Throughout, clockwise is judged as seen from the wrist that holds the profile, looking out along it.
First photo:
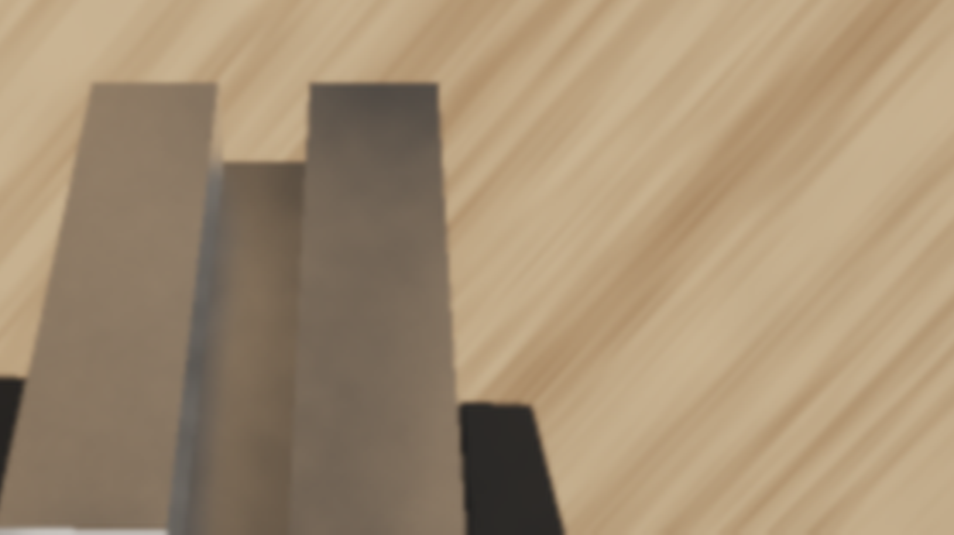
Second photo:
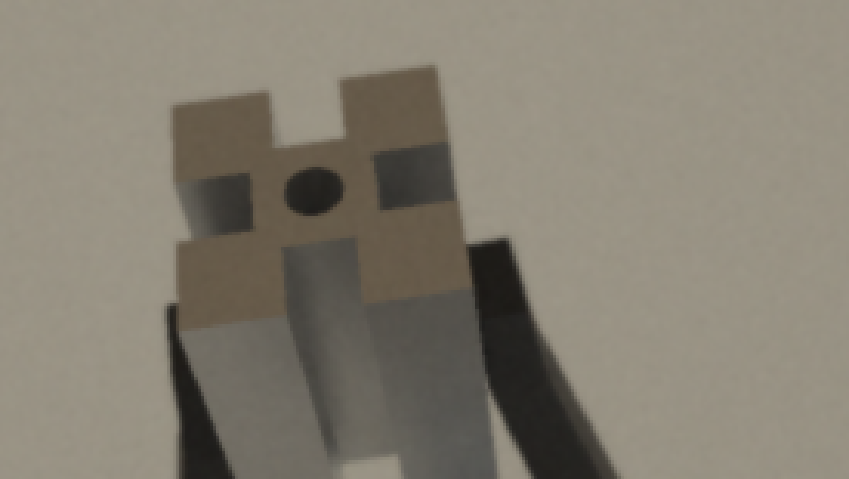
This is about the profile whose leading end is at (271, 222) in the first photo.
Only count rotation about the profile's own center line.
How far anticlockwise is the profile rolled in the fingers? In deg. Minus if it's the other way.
3
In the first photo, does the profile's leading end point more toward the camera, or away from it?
away
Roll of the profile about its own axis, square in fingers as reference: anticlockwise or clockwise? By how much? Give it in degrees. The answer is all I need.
anticlockwise, 3°
